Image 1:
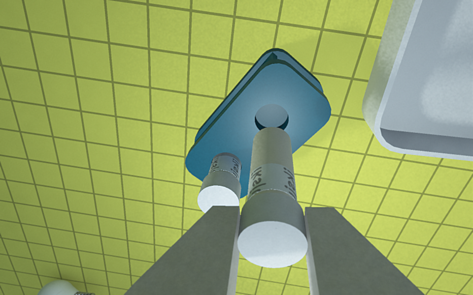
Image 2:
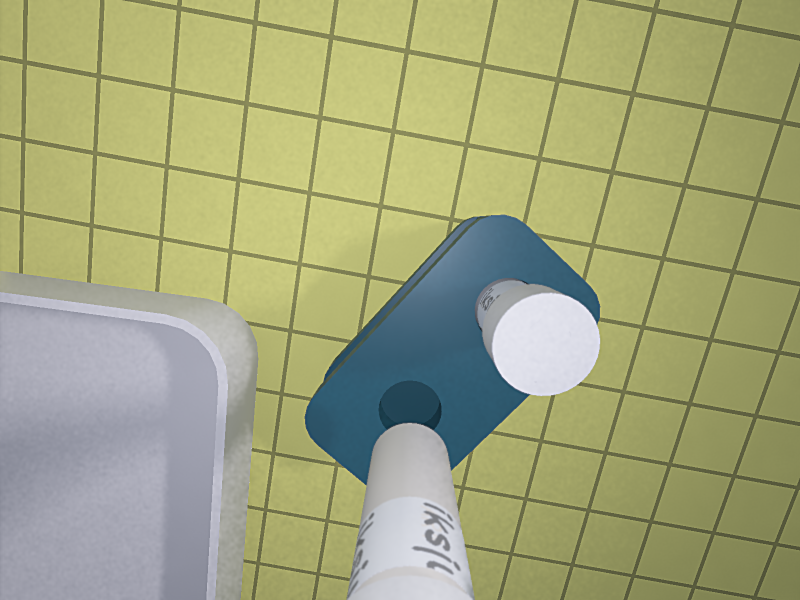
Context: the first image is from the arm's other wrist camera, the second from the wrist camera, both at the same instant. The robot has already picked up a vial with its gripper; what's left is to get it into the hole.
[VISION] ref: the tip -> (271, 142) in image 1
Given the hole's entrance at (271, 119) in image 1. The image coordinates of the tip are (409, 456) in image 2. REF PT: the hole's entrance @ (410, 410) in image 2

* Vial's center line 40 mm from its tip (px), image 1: (272, 217)
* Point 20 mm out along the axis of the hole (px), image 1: (271, 141)
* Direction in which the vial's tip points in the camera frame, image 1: [0.10, -0.54, 0.84]
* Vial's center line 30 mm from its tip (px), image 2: (410, 578)
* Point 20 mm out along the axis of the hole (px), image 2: (409, 455)
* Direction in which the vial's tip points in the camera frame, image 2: [0.02, -0.14, 0.99]
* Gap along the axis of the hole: 20.6 mm
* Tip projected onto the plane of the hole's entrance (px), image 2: (410, 410)
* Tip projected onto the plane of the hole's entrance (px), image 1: (271, 119)
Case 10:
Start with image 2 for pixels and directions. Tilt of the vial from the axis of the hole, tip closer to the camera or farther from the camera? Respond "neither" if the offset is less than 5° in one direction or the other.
neither
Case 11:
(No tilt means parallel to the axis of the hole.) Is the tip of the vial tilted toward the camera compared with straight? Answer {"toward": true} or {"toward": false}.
{"toward": false}
